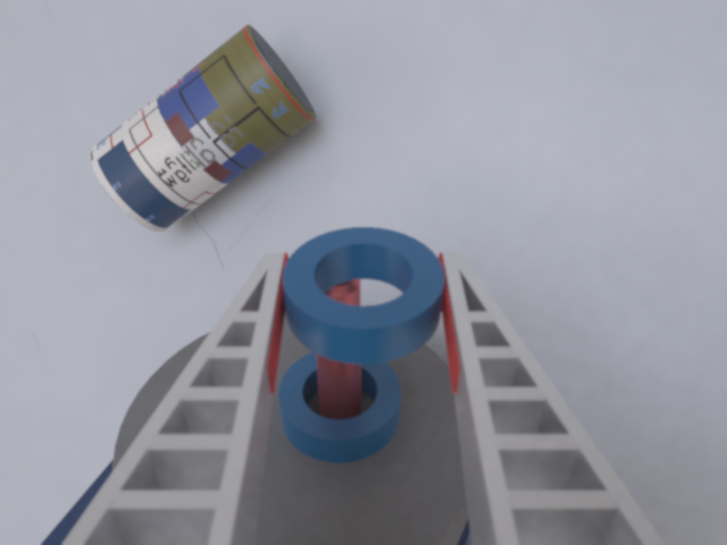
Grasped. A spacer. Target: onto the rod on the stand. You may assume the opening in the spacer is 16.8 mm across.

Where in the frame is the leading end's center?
[363, 309]

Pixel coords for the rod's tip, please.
[336, 275]

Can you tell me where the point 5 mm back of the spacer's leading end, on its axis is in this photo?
[363, 287]

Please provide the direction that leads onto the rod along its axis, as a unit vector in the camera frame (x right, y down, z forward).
[0.00, 0.78, 0.63]

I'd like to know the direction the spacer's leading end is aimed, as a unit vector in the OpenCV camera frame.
[0.00, 0.78, 0.63]

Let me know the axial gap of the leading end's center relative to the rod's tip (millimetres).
1.7 mm

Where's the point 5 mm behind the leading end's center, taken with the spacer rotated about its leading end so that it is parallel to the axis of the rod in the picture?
[363, 287]

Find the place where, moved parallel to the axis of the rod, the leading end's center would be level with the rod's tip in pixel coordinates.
[363, 316]

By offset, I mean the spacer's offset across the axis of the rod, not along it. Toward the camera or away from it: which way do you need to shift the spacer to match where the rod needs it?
Away

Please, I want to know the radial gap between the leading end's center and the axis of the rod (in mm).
12.7 mm
